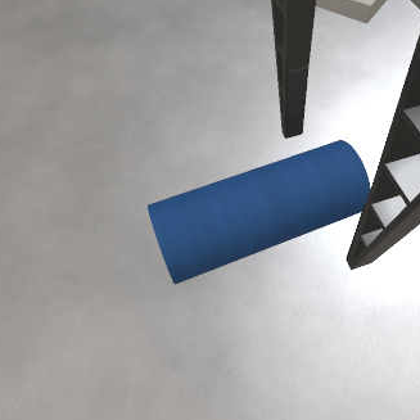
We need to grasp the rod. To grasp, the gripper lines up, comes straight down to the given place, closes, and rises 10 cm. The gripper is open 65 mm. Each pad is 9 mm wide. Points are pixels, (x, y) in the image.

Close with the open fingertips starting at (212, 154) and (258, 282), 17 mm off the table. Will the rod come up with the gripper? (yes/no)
yes
